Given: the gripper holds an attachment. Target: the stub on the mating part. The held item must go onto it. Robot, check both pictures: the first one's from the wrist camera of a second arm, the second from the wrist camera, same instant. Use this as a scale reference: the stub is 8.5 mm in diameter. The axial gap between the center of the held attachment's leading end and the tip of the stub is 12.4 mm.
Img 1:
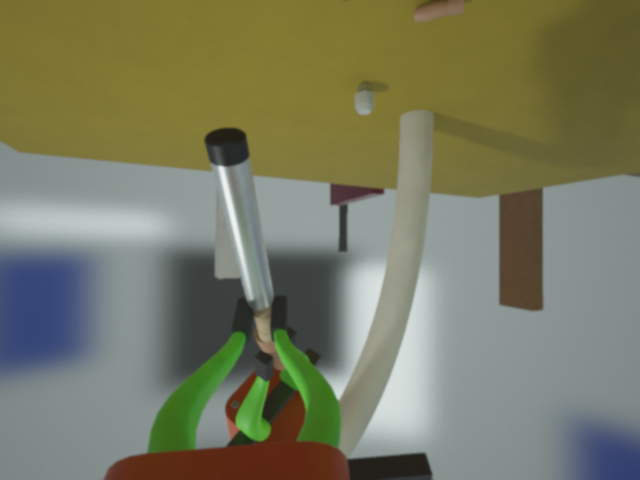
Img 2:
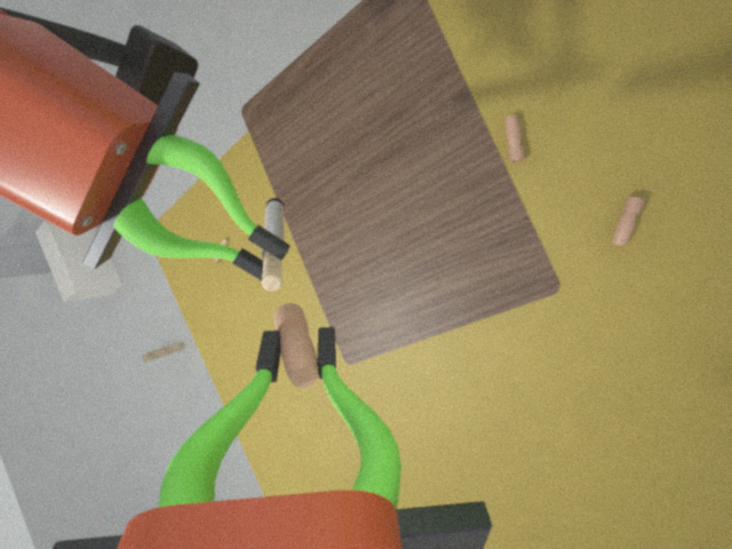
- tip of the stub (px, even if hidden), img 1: (268, 335)
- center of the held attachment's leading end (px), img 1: (265, 331)
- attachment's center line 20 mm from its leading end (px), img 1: (274, 348)
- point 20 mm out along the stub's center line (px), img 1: (273, 356)
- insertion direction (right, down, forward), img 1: [-0.01, -0.74, -0.67]
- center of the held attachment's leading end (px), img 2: (288, 315)
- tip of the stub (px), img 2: (272, 284)
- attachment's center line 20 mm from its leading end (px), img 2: (295, 343)
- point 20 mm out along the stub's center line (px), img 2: (270, 310)
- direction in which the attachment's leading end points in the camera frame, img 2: [-0.31, -0.43, 0.85]
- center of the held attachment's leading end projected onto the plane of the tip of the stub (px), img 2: (288, 299)
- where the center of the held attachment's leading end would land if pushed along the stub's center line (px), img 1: (262, 317)

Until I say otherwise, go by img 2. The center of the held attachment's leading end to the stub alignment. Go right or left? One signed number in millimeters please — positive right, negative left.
-7.2

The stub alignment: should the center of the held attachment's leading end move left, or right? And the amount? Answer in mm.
7.2 mm left

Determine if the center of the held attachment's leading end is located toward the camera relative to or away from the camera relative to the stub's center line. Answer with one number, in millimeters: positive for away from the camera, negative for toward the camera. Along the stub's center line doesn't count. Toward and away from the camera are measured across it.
8.2

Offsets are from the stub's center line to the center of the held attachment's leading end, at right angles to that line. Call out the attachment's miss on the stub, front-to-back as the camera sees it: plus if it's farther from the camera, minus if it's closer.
+8.2 mm

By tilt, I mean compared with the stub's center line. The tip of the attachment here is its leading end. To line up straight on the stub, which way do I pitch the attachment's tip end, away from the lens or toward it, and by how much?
Toward the lens, 4.2°

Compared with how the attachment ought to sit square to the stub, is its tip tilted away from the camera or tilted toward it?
Away from the camera

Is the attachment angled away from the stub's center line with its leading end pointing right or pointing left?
left

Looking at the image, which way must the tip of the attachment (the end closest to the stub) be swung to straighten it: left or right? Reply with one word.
right
